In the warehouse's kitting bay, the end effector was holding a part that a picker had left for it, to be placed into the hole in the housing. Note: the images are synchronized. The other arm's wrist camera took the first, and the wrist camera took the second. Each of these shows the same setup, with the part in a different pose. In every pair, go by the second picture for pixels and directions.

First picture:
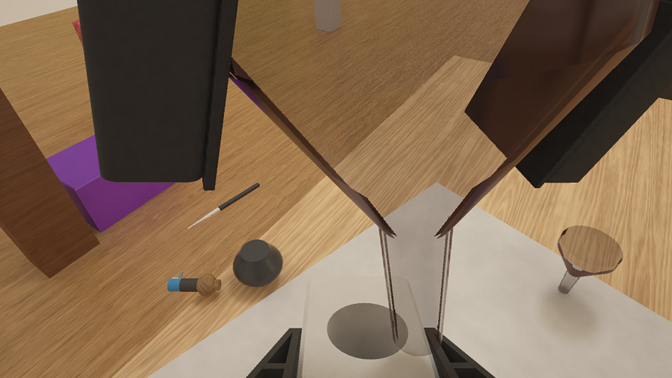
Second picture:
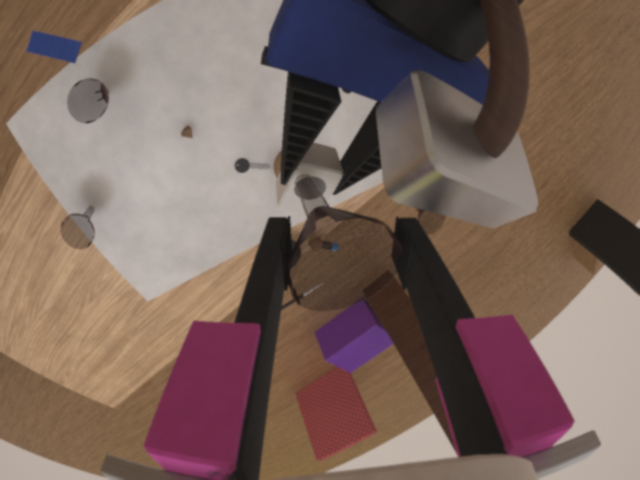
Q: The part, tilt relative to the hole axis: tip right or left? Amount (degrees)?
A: 11° left

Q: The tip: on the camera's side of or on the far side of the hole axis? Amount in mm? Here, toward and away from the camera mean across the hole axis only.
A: 15.2 mm to the camera's side

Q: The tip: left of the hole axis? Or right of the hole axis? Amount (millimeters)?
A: 3.6 mm left

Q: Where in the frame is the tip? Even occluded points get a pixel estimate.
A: (303, 181)

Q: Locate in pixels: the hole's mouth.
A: (310, 188)

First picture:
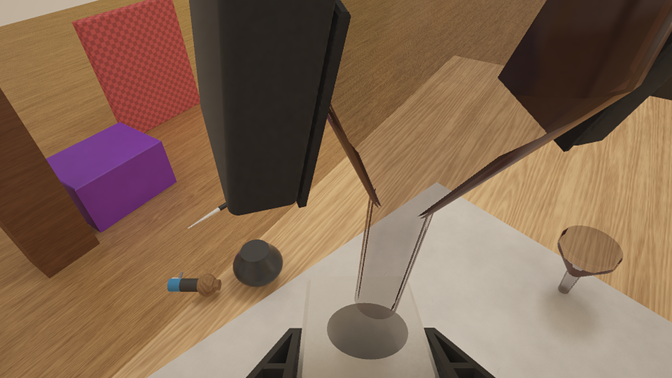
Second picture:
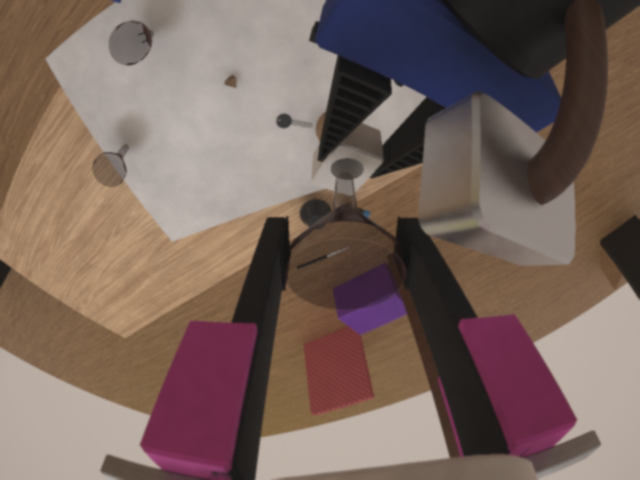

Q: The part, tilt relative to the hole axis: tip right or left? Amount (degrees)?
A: 1° left

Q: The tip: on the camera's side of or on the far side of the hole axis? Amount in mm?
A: 1.1 mm to the camera's side

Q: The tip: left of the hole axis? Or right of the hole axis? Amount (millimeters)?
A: 1.7 mm left

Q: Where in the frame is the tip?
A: (344, 179)

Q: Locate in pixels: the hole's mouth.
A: (347, 169)

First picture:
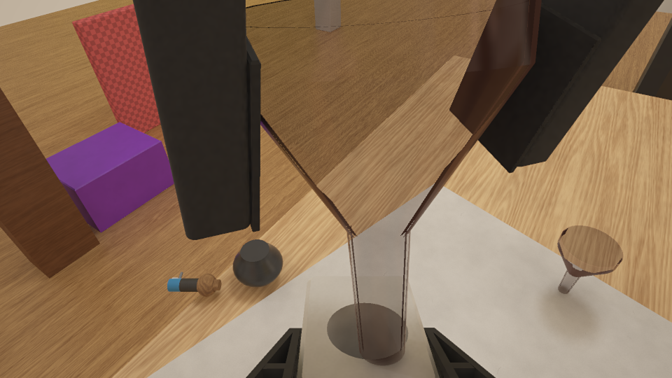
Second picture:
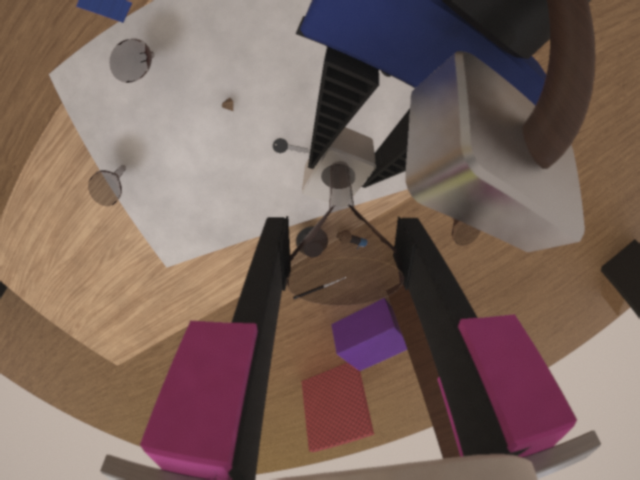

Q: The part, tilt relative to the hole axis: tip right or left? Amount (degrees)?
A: 3° left

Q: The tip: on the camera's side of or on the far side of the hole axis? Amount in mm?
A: 8.4 mm to the camera's side

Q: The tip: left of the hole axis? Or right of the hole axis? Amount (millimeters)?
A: 0.7 mm right

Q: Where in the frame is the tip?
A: (339, 167)

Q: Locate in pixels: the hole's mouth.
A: (338, 177)

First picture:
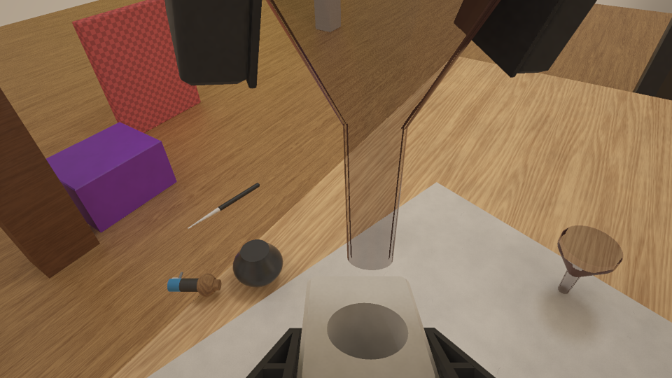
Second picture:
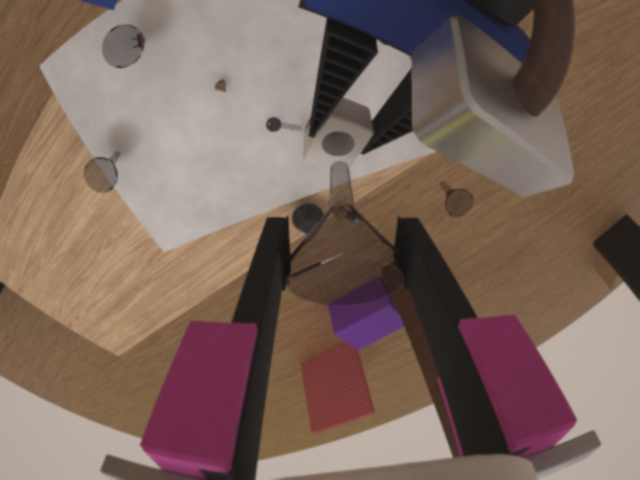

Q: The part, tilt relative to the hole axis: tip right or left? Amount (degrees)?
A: 0°

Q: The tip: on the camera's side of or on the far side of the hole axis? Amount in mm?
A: 0.0 mm

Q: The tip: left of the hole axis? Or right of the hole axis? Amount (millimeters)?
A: 0.0 mm

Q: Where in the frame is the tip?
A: (339, 167)

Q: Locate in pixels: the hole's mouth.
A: (338, 144)

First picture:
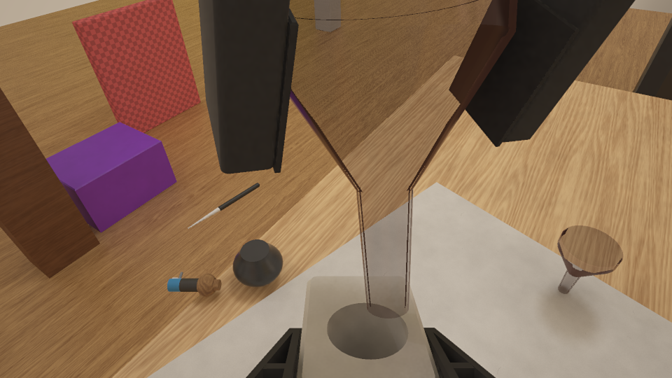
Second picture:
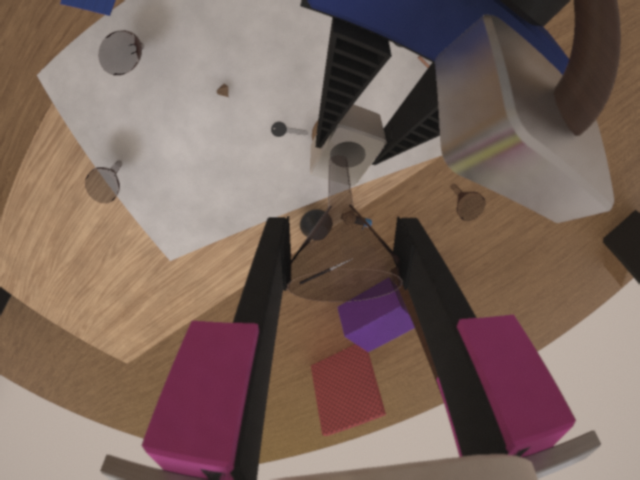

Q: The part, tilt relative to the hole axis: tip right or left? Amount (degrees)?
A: 0°

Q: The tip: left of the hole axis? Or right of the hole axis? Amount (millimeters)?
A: 6.1 mm left

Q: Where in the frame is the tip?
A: (337, 161)

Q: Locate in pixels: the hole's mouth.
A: (347, 155)
